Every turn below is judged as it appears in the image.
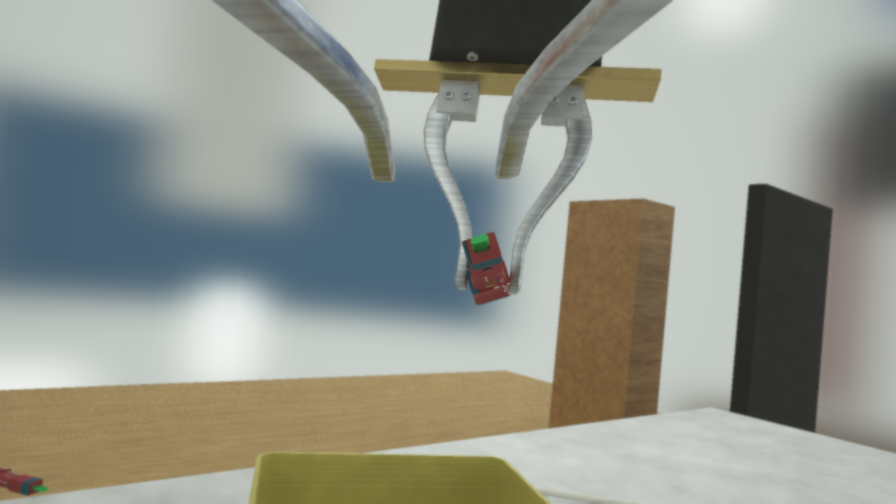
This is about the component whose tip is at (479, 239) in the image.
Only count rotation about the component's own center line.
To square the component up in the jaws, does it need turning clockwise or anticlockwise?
clockwise
